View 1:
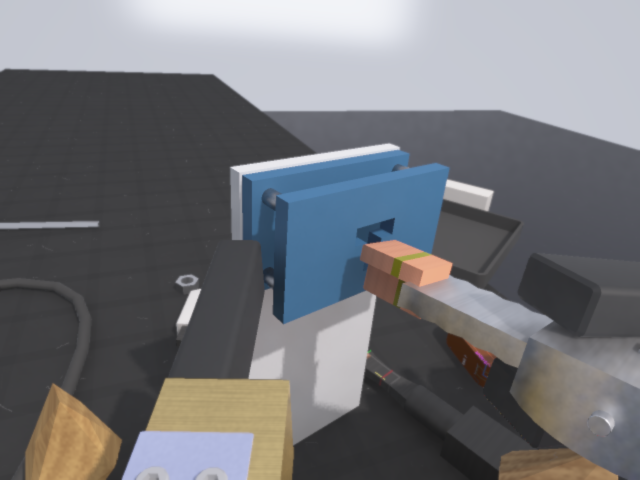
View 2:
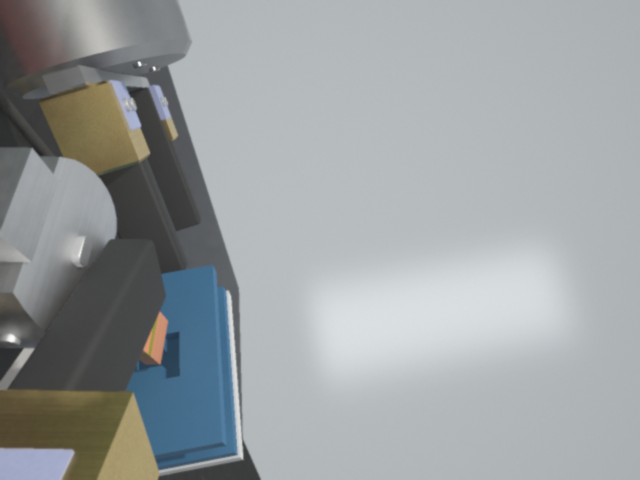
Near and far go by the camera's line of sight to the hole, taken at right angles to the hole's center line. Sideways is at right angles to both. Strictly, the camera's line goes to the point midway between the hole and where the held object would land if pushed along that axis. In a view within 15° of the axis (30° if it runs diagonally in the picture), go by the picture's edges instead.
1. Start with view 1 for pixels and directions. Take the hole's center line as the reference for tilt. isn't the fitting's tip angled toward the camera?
yes
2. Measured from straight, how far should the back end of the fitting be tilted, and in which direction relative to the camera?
3°, toward the camera
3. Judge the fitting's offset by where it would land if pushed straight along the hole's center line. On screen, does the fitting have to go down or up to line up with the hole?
Up
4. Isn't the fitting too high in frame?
No
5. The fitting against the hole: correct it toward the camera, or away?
away
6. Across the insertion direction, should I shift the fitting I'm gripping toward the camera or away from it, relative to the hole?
I should shift it away from the camera.
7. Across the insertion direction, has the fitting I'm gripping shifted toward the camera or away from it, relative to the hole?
It has shifted toward the camera.
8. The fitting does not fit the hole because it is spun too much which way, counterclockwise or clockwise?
clockwise
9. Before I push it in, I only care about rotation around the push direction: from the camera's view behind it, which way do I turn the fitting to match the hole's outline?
Counterclockwise
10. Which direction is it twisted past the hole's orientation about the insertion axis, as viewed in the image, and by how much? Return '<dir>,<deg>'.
clockwise,11
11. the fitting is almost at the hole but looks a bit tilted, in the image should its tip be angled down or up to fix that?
its tip should be angled up.
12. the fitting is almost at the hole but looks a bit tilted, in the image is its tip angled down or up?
its tip is angled down.
